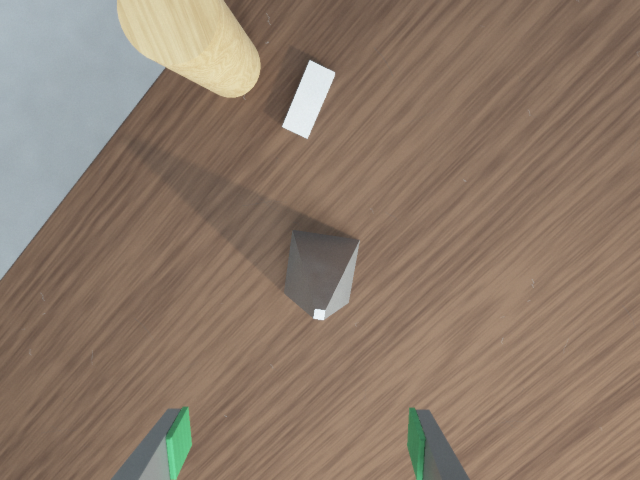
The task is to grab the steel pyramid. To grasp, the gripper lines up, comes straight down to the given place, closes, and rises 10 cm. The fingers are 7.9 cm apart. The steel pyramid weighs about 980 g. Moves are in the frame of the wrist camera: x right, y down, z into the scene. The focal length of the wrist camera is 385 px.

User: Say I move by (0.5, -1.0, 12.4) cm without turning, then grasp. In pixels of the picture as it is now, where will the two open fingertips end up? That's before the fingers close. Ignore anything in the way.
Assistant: (258, 324) and (373, 324)

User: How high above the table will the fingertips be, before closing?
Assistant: 7.6 cm

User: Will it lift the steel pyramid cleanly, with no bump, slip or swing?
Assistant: No.

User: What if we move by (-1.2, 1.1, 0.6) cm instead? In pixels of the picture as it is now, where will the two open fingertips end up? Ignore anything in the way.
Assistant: (164, 446) and (373, 447)

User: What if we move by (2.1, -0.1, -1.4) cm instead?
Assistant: (238, 443) and (481, 445)
